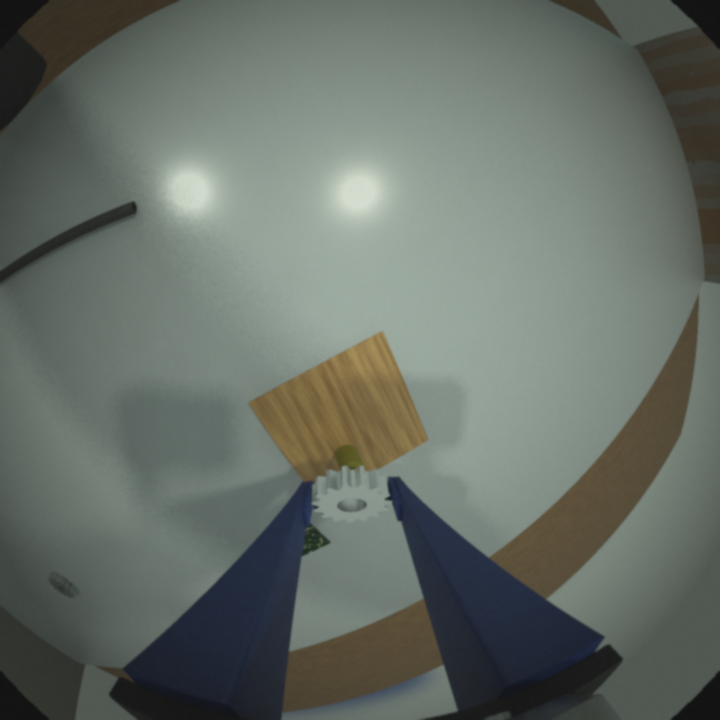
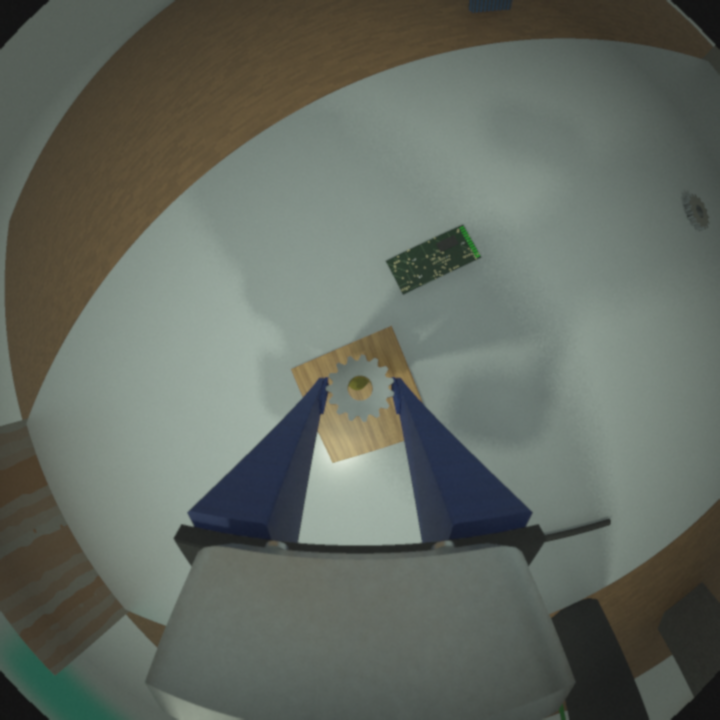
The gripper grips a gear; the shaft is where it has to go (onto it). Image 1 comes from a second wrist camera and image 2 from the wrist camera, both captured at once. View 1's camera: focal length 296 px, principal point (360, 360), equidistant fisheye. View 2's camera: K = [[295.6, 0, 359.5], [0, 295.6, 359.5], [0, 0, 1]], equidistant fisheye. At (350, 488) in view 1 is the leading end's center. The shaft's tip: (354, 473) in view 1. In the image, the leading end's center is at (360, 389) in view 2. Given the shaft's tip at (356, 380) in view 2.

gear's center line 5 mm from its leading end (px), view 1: (351, 496)
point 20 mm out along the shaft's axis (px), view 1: (365, 497)
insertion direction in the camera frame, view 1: [-0.26, -0.25, 0.93]
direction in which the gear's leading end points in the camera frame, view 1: [-0.07, -0.54, 0.84]
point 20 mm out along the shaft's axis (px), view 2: (348, 386)
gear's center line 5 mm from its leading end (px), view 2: (360, 388)
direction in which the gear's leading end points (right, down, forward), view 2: [0.00, 0.20, 0.98]
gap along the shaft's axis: 14.0 mm
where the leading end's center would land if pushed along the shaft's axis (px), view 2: (364, 385)
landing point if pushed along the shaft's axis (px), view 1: (344, 471)
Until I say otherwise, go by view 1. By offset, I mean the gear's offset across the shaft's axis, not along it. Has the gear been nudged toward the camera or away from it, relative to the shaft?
Toward it
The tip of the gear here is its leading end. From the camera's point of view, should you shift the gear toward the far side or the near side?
The far side
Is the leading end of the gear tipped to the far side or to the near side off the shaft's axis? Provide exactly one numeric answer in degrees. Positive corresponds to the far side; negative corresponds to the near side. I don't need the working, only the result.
-15
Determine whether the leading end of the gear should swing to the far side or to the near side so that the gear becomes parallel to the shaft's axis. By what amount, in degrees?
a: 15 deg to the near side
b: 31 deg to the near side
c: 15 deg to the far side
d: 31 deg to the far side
c
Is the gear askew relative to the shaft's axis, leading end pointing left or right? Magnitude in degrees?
15 deg right
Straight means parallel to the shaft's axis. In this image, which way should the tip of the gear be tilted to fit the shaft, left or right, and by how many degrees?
Left, 15 degrees
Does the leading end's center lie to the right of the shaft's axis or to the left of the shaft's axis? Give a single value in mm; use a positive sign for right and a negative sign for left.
-4.5
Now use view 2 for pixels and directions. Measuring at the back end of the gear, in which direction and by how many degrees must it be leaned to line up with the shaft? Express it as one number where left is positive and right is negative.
+11°
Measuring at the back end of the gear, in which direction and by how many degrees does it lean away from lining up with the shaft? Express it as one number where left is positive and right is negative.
-11°
